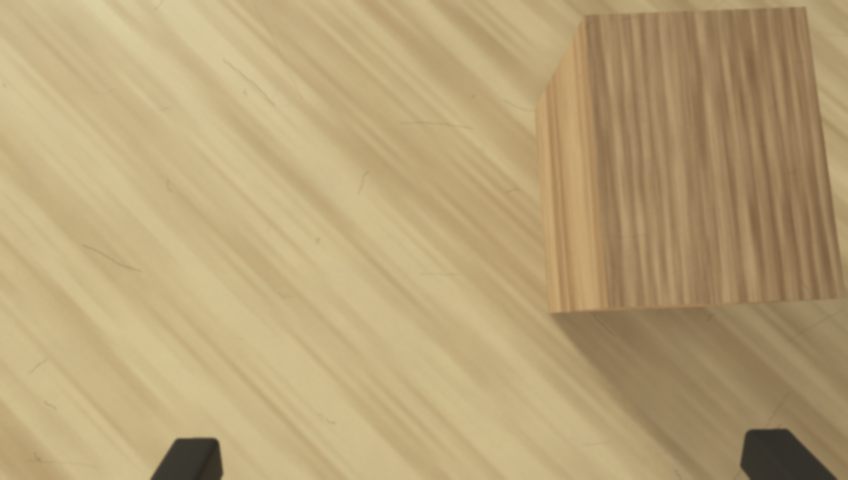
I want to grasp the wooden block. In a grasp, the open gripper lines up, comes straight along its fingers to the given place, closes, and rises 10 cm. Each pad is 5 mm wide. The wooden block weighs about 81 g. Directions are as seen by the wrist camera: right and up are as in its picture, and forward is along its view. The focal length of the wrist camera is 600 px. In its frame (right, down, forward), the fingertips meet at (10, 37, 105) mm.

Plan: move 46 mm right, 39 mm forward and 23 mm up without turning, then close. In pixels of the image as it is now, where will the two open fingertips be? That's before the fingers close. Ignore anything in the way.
(469, 300) and (846, 295)

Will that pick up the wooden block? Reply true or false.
true

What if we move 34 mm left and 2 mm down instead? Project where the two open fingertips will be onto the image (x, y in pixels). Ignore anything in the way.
(25, 466) and (544, 458)

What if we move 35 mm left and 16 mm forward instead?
(72, 428) and (524, 421)

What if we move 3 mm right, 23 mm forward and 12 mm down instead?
(270, 472) and (697, 466)
